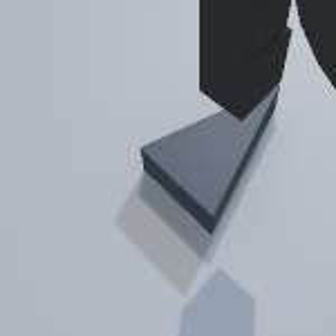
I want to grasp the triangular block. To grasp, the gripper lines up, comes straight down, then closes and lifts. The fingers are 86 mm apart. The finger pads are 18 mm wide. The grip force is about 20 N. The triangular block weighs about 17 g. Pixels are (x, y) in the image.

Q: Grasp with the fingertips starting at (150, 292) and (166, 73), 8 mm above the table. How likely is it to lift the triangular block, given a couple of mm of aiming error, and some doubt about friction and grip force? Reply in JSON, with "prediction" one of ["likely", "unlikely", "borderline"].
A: {"prediction": "borderline"}
